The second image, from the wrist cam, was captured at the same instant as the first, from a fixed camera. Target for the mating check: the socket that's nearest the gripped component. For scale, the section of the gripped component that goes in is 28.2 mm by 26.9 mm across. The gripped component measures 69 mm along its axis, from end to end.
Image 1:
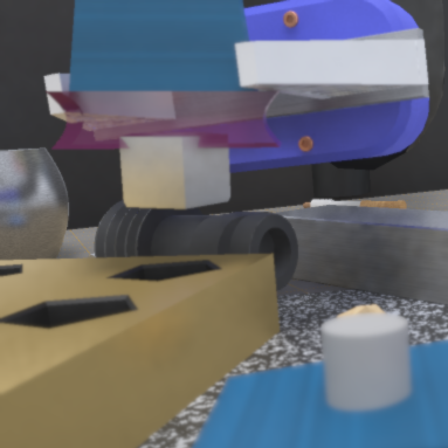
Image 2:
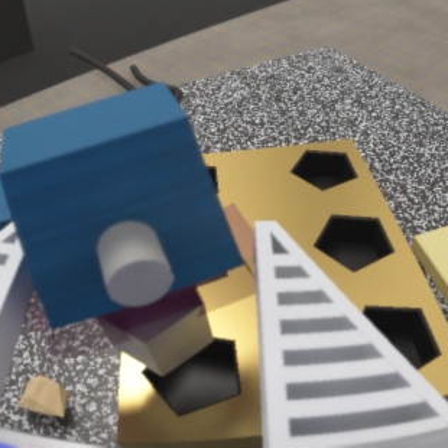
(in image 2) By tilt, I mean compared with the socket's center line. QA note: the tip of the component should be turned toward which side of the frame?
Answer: Left

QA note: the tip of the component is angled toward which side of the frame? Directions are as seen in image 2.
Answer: Right

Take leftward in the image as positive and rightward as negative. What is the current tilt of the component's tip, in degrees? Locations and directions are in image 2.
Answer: -3°

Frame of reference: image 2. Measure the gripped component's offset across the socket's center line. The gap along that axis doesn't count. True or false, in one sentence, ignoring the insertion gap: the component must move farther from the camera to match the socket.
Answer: False, it must not move farther from the camera.

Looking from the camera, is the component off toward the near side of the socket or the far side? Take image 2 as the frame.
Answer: Far side

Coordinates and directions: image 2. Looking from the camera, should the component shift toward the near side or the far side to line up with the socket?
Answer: Near side

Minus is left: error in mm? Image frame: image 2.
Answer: -5.5 mm

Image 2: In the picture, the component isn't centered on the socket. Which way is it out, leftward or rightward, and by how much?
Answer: Leftward, 5.5 mm

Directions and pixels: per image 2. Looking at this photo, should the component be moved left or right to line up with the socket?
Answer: It should be moved right.

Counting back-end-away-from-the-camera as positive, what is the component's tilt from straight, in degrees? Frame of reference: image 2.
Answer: 2 degrees

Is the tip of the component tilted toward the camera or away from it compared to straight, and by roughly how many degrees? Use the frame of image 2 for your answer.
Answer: Toward the camera, 2°

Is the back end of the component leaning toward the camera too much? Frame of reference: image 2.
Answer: No

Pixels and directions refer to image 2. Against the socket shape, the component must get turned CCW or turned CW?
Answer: CW
